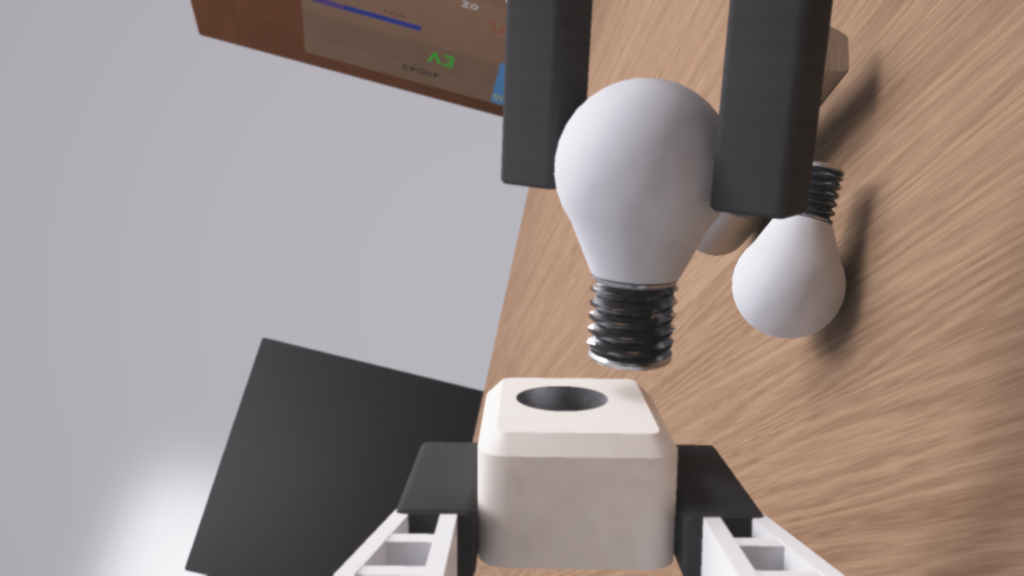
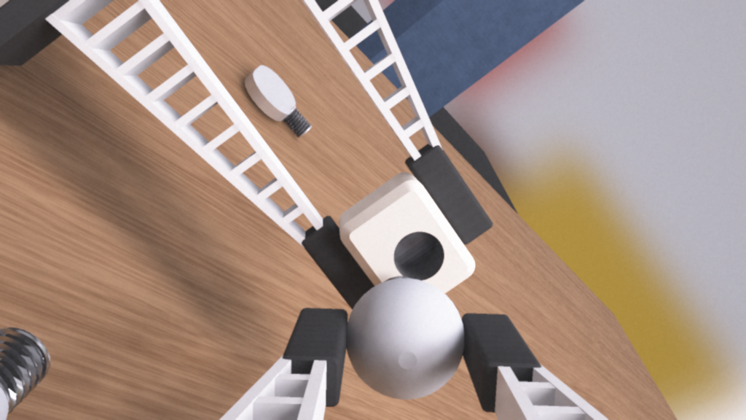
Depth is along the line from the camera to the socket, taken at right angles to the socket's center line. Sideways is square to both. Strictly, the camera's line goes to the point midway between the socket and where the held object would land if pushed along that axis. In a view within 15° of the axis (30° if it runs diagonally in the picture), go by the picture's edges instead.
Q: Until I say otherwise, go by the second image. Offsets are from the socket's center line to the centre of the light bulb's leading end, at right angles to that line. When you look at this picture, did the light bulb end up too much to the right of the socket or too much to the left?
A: left

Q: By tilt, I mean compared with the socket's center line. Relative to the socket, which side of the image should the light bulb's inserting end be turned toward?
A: Left

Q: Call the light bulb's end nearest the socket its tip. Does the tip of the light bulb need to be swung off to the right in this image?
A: No.

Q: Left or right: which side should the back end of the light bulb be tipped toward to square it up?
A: Right

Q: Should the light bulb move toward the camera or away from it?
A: toward

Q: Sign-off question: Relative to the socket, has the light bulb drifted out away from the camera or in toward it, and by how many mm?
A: Out away from the camera, 6.5 mm

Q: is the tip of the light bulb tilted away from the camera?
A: yes

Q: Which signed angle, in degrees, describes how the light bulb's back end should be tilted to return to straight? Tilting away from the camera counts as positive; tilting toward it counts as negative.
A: +5°
